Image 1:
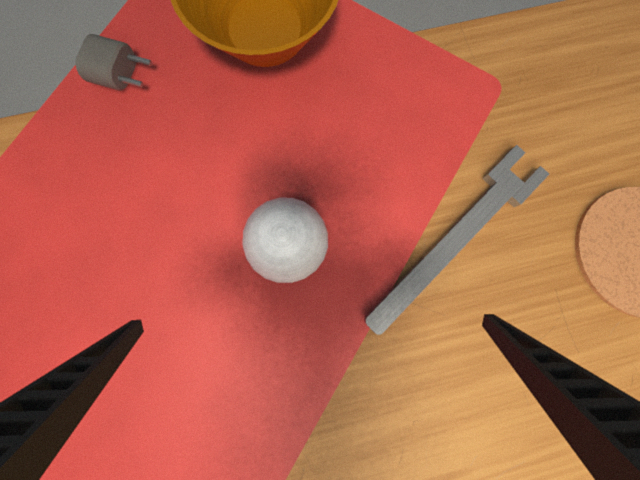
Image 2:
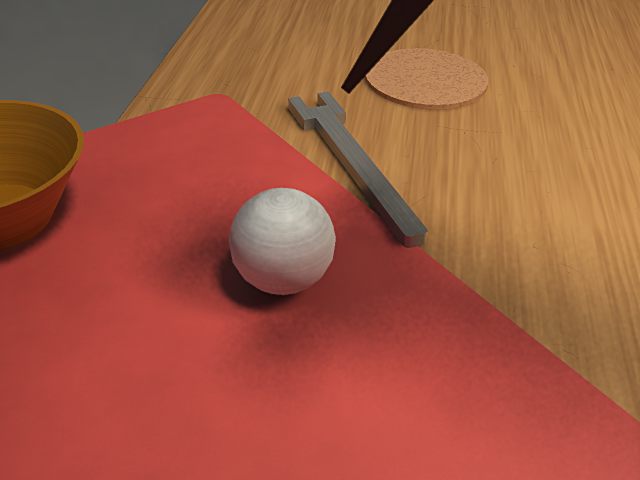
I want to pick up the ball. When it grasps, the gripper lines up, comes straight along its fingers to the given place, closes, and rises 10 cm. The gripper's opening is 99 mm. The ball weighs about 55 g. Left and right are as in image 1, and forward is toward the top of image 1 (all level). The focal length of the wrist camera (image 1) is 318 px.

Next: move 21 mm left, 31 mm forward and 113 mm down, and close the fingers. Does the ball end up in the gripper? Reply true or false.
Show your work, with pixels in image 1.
Open fingertips: (206, 257) and (357, 255)
Their height above the table: 28 mm
Way in: clear.
The fingers overlap it by 21 mm from their tips.
Width at the pads: 51 mm
Once gripped, the pads press on it about 20° from head-on.
Weight: about 55 g
Center of mass: (285, 240)
The pads can hold that.
Answer: true
